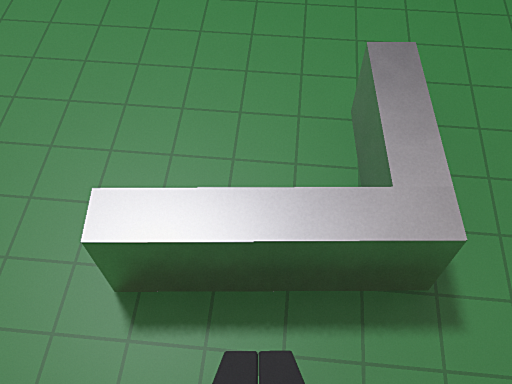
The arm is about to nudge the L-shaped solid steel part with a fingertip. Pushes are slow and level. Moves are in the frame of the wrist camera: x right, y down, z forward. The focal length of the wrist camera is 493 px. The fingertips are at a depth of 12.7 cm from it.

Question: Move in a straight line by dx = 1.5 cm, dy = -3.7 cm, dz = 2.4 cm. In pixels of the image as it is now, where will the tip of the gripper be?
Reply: (308, 231)

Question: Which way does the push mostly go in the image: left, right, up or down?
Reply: up

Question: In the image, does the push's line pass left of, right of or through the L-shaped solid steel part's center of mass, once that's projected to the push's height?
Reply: Through it

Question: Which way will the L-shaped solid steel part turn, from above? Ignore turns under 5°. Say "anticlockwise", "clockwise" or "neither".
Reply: neither
